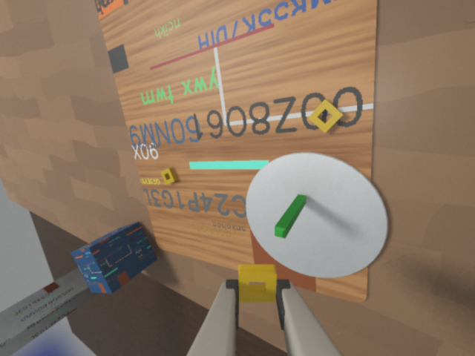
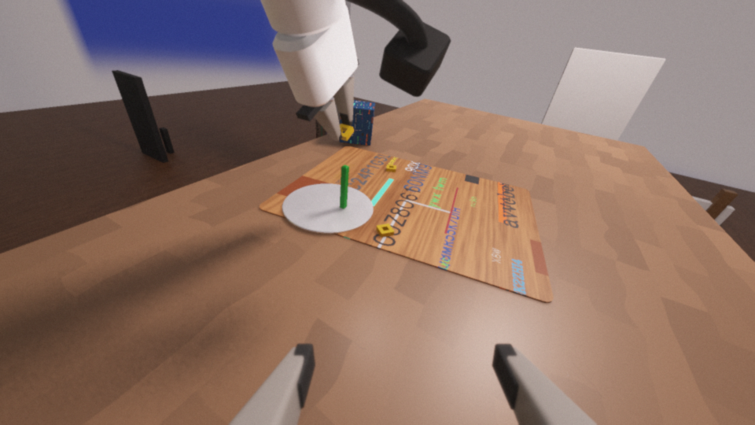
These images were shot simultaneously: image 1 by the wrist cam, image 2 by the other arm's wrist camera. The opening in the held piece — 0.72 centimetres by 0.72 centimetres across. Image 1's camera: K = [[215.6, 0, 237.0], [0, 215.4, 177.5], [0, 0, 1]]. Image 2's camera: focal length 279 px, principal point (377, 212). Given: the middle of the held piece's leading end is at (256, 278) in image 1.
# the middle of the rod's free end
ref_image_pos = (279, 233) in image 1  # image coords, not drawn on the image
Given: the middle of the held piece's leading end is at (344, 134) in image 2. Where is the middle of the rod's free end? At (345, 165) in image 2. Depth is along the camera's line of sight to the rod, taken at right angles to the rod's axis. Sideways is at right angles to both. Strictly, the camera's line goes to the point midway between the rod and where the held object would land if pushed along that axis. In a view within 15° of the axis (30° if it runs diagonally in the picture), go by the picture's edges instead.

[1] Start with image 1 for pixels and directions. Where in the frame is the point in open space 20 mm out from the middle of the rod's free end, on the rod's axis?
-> (266, 252)
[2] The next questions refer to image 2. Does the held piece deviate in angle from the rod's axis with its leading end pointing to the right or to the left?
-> Right
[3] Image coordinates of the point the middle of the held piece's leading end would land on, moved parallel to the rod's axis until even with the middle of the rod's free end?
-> (343, 165)
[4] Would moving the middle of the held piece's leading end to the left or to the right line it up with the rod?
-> Right
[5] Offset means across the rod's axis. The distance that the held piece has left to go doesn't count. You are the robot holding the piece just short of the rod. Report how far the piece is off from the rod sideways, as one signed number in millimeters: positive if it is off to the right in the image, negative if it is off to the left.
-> -2.6 mm
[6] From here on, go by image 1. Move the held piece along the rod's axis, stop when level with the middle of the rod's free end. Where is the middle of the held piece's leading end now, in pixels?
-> (281, 237)
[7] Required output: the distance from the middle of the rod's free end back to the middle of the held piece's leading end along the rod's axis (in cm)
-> 3.66 cm
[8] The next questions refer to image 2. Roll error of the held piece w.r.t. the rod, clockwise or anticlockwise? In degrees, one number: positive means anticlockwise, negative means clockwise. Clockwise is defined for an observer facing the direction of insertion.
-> 0.0
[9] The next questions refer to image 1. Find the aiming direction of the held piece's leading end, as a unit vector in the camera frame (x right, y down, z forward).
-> [0.02, -0.33, 0.95]
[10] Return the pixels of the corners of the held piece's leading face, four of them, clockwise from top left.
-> (238, 263), (274, 263), (273, 291), (239, 291)
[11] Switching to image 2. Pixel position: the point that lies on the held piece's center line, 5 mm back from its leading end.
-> (343, 130)
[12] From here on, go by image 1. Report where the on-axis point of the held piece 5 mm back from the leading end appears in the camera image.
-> (257, 287)
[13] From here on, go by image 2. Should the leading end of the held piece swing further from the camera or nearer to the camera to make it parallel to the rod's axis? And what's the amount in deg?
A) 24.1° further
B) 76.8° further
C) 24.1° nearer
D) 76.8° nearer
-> C
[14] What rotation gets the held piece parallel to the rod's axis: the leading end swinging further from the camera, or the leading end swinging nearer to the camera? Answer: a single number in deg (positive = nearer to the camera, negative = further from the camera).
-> 24.1
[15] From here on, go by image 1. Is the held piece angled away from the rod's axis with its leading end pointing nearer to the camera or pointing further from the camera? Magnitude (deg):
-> Further, 11.8°
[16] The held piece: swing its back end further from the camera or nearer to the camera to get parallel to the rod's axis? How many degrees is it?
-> Further, 11.8°
